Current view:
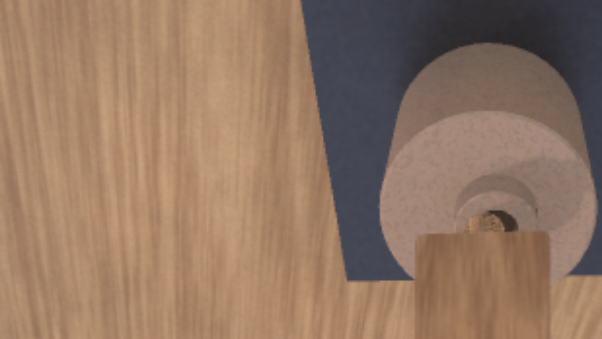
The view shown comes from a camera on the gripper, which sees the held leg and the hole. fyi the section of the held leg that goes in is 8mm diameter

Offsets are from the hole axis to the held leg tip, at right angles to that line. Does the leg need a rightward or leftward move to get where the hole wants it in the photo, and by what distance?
Rightward, 2 mm
